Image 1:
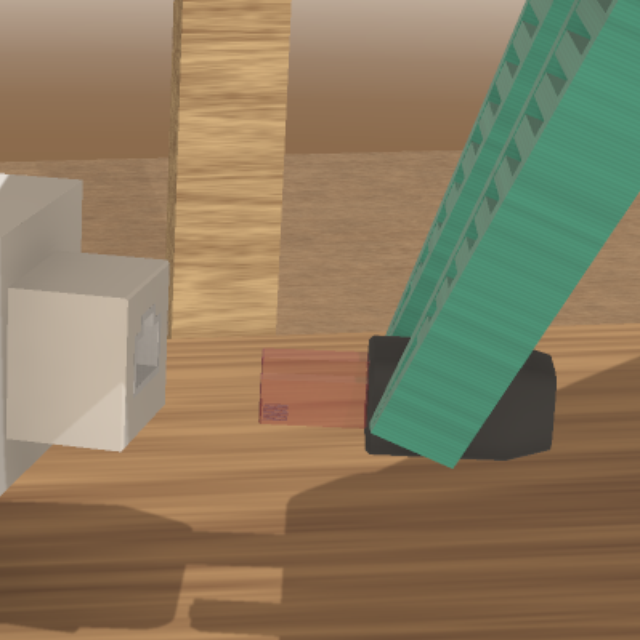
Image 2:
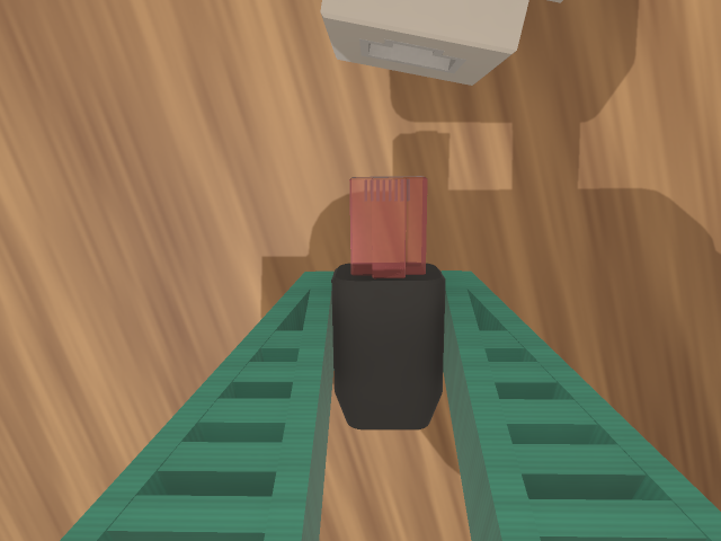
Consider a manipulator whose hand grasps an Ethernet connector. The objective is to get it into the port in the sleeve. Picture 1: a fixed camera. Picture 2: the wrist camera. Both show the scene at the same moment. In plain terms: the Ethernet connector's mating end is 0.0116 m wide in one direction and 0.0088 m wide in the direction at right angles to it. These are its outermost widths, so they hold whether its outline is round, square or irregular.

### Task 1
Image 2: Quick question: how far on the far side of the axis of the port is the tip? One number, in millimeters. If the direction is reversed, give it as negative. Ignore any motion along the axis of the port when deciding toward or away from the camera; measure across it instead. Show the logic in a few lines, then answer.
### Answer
Image 2: tip at (387, 176), port at (410, 57)
Image 1: tip at (260, 389), port at (147, 354)
Let g be the gap along the axis, d the offset away from image 2's camera, and s the offset to the right in image 2
s ≈ 0.1 mm
In image 2 it looks 17.2 mm out along the axis: 0.98 g + 0.22 d = 17.2
In image 1 it looks 3.4 mm across the axis (down is positive): 0.95 d - 0.32 s = 3.4
Solving: g = 16.7 mm, d = 3.6 mm
=> 3.6
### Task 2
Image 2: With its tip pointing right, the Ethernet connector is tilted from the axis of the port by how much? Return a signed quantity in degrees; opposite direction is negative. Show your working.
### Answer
Tip at (387, 176)
30 mm back along its center line: (387, 356)
If it were straight, that would be at (352, 353)
The difference has a component of 34.7 px right
At about 5.89 px/mm, that's 34.7 / 5.89 = 5.9 mm
Its tail end leans asin(5.9 / 30) = 11° that way, so its tip points left
=> -11
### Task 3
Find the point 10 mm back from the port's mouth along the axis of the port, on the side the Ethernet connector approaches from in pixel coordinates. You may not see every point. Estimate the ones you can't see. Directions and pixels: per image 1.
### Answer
(214, 361)
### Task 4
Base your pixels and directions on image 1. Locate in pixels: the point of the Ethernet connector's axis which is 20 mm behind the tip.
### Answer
(403, 395)
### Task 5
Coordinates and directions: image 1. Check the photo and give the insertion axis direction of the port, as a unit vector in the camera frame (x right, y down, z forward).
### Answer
[-0.93, -0.11, 0.34]
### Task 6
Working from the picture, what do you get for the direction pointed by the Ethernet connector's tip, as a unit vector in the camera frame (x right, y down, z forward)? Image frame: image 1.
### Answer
[-0.99, -0.05, 0.16]
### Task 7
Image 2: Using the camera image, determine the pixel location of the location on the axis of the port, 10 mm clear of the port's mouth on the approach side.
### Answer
(395, 130)
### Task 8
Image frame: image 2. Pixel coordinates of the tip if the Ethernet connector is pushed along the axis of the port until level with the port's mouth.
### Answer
(410, 63)
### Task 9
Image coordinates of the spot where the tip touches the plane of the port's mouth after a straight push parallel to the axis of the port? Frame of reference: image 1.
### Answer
(146, 377)
